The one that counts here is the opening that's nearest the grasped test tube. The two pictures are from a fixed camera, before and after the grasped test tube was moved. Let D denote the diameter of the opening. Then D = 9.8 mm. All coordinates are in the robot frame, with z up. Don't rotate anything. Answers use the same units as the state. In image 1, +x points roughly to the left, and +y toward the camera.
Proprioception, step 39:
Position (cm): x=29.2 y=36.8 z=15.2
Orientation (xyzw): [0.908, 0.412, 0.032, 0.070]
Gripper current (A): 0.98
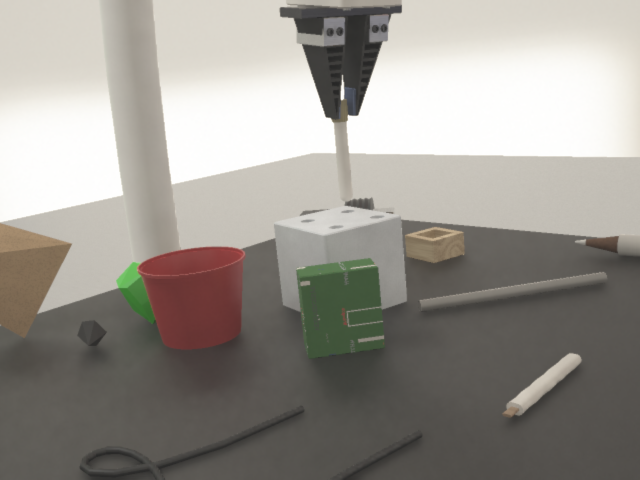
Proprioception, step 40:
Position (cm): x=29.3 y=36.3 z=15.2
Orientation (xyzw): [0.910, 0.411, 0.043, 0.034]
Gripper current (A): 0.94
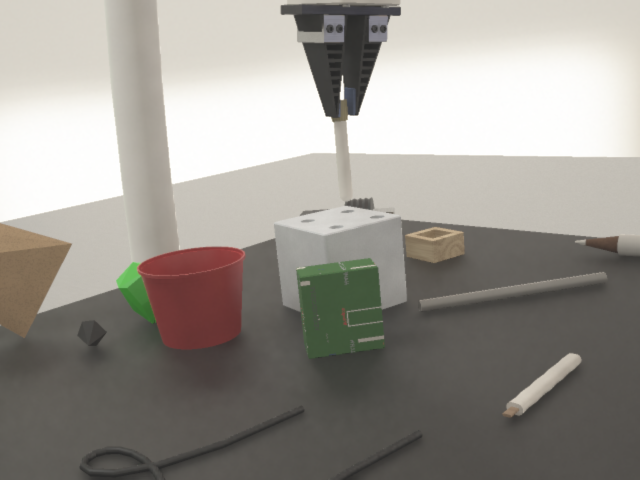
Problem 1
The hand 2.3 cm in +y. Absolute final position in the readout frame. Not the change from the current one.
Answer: x=29.3 y=38.6 z=15.2
